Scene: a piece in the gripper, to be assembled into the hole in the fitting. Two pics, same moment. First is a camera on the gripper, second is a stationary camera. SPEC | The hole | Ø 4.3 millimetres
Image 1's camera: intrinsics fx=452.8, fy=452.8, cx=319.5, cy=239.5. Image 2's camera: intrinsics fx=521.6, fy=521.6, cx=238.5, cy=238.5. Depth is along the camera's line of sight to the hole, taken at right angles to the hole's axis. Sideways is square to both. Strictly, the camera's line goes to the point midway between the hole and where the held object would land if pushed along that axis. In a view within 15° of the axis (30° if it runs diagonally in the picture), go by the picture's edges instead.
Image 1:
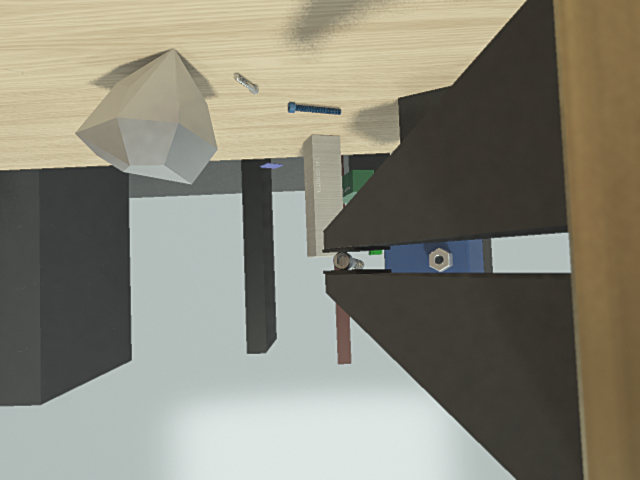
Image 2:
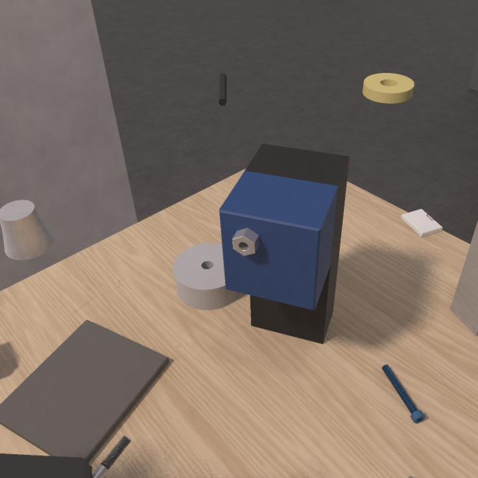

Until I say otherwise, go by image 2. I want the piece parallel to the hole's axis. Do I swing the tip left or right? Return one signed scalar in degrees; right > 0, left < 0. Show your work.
Tip at [127, 438]
10 mm back along its center line: [103, 468]
If it were straight, that would be at [109, 470]
The difference has a component of 6.1 px left
At about 3.63 px/mm, that's 6.1 / 3.63 = 1.7 mm
Its back end leans asin(1.7 / 10) = 10° that way, so its tip points right
So: -10
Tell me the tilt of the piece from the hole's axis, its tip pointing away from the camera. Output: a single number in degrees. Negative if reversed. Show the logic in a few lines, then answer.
Tip at [127, 438]
10 mm back along its center line: [103, 468]
If it were straight, that would be at [109, 470]
The difference has a component of 2.0 px away from the camera
At about 1.28 px/mm, that's 2.0 / 1.28 = 1.6 mm
Its back end leans asin(1.6 / 10) = 9° that way, so its tip points towards the camera
So: -9
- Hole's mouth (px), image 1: [438, 259]
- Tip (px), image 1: [359, 264]
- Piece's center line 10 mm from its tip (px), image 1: [350, 262]
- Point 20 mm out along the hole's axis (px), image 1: [425, 260]
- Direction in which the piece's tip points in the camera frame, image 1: [0.32, 0.11, 0.94]
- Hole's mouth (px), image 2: [243, 246]
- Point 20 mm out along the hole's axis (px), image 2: [225, 279]
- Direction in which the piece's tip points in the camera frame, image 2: [0.54, -0.61, 0.58]
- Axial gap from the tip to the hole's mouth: 89.9 mm
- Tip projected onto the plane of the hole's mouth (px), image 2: [237, 244]
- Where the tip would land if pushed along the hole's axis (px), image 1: [444, 260]
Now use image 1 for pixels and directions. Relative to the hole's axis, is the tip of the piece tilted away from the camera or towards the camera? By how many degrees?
13 deg away
